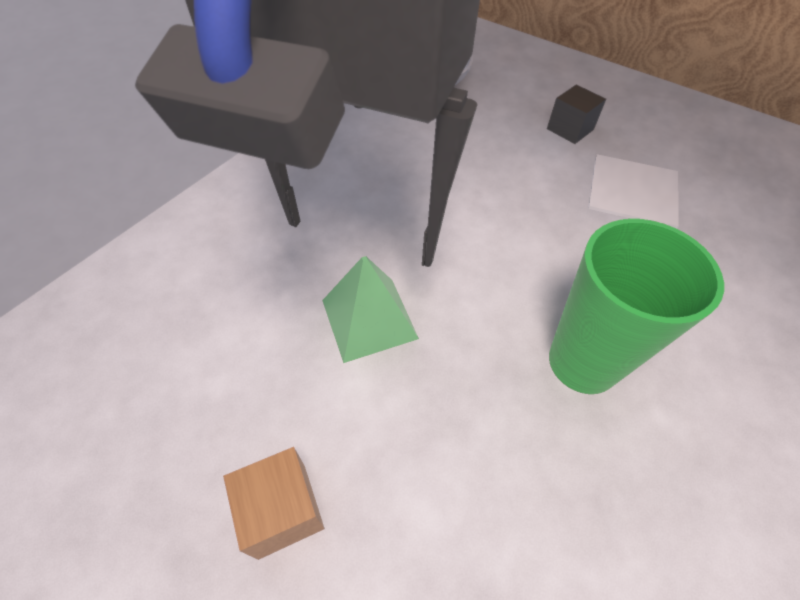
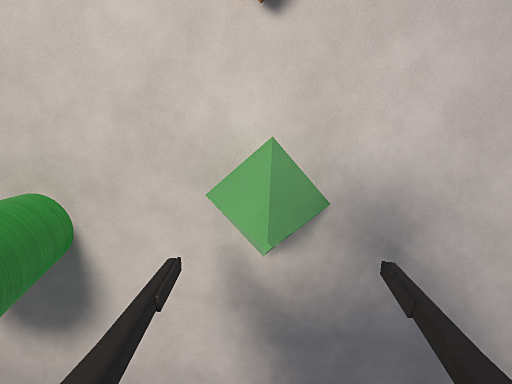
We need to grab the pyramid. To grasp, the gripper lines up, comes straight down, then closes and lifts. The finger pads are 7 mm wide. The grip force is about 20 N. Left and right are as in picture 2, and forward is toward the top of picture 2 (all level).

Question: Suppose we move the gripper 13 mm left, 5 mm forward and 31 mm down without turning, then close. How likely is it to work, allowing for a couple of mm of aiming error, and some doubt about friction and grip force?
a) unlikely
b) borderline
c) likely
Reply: b

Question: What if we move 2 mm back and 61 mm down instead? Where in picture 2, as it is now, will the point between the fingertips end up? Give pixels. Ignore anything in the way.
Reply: (277, 221)

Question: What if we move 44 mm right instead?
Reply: (379, 267)

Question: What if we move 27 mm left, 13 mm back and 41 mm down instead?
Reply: (230, 249)

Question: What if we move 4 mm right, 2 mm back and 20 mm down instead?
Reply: (286, 249)

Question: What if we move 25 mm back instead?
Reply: (278, 313)

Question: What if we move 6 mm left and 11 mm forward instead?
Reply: (265, 243)

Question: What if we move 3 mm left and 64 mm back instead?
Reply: (270, 381)
